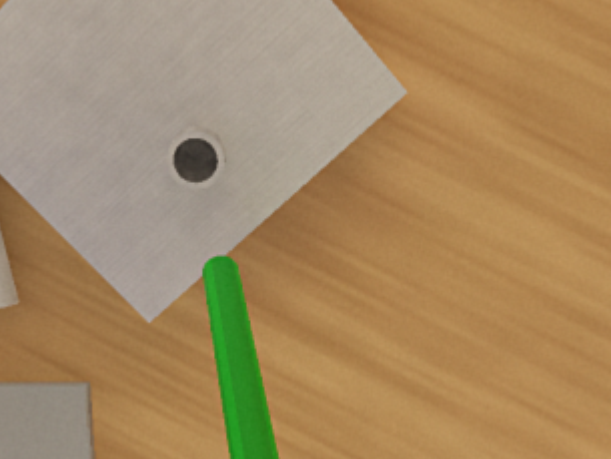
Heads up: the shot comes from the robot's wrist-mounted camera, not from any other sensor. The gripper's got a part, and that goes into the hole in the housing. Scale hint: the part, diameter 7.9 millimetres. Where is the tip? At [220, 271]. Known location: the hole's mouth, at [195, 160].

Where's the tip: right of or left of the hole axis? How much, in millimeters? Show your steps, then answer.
Tip at [220, 271], hole at [195, 160]
Gap along the axis ≈ 15.6 mm
Pushed straight in, it lands at [223, 253]
Its miss has a component of 25.6 px right
Scale that way ≈ 4.47 px/mm
Offset = 25.6 / 4.47 = 5.7 mm
So: right, 5.7 mm
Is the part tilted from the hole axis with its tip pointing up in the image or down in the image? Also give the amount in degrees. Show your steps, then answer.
Tip at [220, 271]
50 mm back along its center line: [245, 406]
If it were straight, that would be at [209, 352]
The difference has a component of 57.3 px down in the image
At about 5.46 px/mm, that's 57.3 / 5.46 = 10.5 mm
Its tail end leans asin(10.5 / 50) = 12° that way, so its tip points up in the image
So: up, 12°
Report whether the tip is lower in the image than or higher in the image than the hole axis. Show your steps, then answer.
Tip at [220, 271], hole at [195, 160]
Gap along the axis ≈ 15.6 mm
Pushed straight in, it lands at [223, 253]
Its miss has a component of 92.8 px down in the image
Scale that way ≈ 4.41 px/mm
Offset = 92.8 / 4.41 = 21.0 mm
So: lower
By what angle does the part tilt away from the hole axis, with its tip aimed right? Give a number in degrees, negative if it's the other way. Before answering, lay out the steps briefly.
Tip at [220, 271]
50 mm back along its center line: [245, 406]
If it were straight, that would be at [209, 352]
The difference has a component of 34.4 px right
At about 5.88 px/mm, that's 34.4 / 5.88 = 5.9 mm
Its tail end leans asin(5.9 / 50) = 7° that way, so its tip points left
So: -7
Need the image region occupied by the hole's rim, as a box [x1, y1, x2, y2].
[173, 137, 217, 182]
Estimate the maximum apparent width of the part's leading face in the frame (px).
37 px
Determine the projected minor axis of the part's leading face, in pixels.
32 px
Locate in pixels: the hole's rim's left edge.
[173, 160]
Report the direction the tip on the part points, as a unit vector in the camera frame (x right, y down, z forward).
[-0.13, -0.54, 0.83]
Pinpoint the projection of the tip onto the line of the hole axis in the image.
[190, 173]
